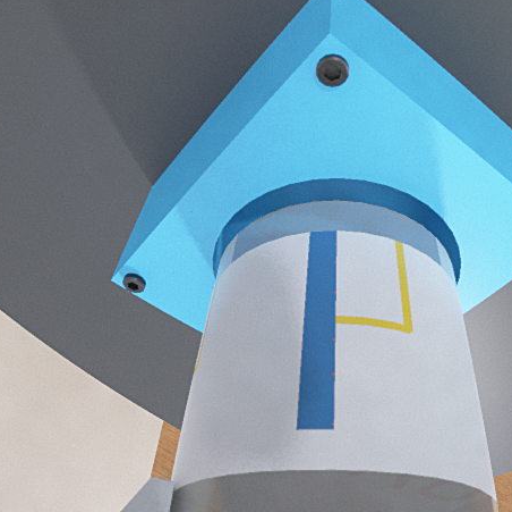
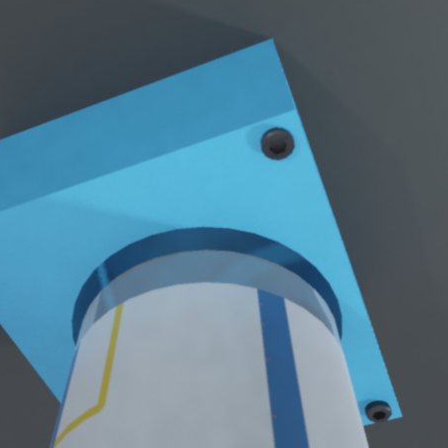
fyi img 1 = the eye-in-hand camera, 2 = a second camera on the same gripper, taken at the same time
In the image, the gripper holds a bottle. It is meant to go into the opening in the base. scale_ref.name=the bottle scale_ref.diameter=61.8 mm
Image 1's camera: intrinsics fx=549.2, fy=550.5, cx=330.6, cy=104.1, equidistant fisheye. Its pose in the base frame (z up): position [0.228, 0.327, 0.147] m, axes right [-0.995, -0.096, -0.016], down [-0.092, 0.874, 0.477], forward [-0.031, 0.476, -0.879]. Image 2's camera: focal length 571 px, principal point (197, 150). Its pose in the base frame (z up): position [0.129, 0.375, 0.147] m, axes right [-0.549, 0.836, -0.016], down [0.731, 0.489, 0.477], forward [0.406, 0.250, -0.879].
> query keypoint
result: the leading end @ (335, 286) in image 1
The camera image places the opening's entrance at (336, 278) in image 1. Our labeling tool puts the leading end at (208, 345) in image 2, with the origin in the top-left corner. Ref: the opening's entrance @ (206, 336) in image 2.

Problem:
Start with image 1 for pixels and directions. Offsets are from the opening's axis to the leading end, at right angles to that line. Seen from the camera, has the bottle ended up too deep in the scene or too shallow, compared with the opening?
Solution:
Too deep
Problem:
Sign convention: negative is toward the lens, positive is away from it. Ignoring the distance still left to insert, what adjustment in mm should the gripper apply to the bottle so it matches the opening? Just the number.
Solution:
-1
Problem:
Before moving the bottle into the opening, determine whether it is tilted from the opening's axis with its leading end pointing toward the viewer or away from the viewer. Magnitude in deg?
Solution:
0°
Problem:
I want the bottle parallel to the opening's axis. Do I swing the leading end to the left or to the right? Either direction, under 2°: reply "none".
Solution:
none
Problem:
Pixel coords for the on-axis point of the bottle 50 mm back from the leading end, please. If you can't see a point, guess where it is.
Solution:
(332, 460)
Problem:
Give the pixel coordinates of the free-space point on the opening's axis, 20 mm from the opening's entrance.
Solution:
(336, 337)
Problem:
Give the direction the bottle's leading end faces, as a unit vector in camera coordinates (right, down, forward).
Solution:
[0.02, -0.48, 0.88]
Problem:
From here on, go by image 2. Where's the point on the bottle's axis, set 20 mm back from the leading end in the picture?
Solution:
(208, 419)
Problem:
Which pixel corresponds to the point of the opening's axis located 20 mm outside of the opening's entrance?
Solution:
(206, 407)
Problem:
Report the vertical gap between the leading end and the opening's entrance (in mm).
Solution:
2 mm
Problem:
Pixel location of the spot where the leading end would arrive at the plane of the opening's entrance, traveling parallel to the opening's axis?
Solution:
(208, 337)
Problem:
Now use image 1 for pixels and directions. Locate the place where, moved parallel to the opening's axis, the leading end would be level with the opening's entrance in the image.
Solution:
(335, 280)
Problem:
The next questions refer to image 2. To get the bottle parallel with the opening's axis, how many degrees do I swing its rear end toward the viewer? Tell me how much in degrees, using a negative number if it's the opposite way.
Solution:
0
